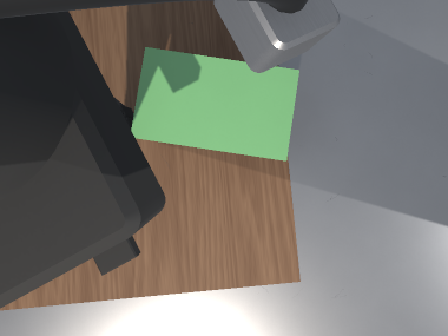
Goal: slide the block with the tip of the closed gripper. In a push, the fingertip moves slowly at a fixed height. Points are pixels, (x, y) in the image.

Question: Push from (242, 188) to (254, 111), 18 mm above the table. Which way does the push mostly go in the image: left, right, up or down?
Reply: up

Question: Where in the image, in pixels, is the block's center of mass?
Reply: (218, 108)

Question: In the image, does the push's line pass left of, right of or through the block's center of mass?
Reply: Right of it

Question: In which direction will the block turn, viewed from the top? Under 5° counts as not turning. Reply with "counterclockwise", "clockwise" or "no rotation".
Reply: counterclockwise
